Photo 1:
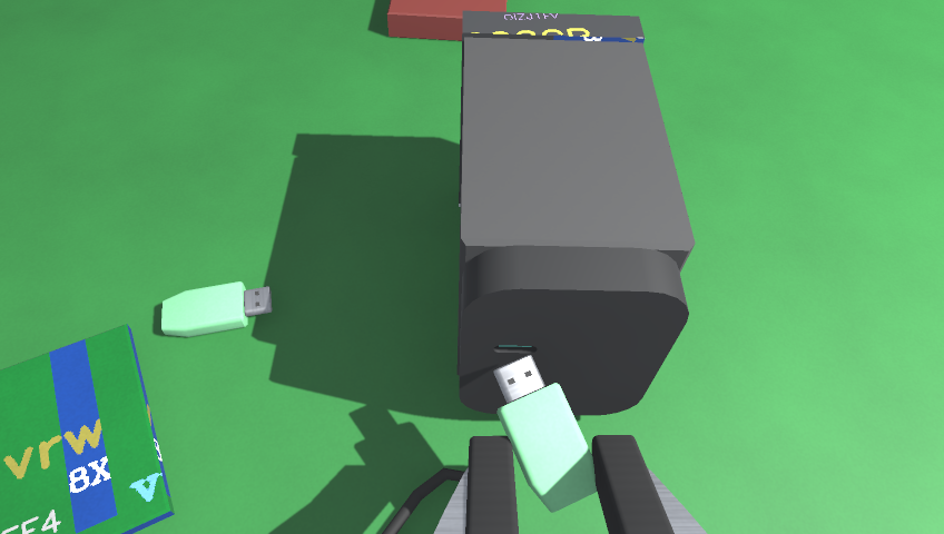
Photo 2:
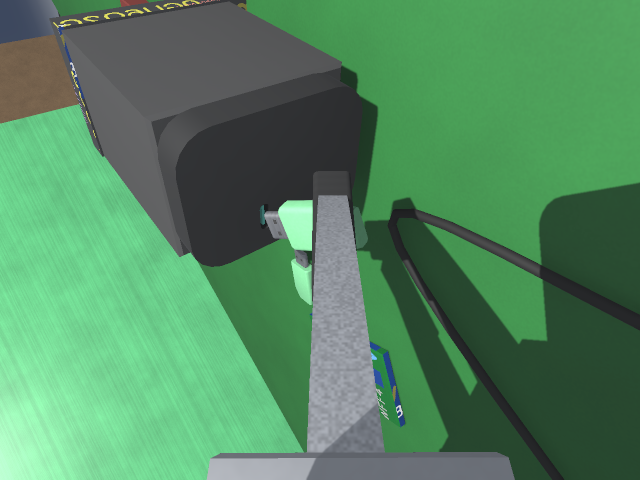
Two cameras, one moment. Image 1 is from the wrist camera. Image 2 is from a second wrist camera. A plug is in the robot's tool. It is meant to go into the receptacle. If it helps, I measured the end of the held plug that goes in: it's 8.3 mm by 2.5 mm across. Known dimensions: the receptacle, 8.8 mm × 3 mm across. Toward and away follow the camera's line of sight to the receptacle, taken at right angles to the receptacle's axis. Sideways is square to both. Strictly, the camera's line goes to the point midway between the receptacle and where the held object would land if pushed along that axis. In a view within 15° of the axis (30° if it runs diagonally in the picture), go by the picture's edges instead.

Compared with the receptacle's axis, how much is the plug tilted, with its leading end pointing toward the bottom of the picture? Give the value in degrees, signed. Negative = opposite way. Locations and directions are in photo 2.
30
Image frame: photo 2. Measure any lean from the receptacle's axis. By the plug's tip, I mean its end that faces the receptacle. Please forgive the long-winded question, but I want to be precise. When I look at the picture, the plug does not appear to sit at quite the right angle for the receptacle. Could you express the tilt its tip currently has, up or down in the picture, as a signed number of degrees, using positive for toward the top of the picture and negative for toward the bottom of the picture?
-30°
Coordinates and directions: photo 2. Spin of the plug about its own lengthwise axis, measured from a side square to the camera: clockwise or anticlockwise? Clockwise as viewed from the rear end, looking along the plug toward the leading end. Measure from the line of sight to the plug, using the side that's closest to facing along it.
anticlockwise
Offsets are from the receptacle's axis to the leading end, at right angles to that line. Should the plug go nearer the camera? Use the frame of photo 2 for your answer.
Yes
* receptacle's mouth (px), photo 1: x=515, y=349
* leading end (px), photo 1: x=512, y=362
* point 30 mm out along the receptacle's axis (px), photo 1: x=521, y=503
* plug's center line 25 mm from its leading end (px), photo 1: x=566, y=484
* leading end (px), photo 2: x=270, y=224
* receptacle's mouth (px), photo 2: x=264, y=216
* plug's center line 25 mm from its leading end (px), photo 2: x=348, y=227
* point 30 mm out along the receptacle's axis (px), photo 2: x=333, y=284
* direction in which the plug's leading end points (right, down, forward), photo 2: [-0.80, -0.04, 0.60]
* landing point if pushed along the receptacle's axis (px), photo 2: x=265, y=219
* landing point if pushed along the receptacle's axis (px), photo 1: x=511, y=349
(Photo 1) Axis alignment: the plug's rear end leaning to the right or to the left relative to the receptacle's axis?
right
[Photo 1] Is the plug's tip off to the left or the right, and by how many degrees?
The left, 22°
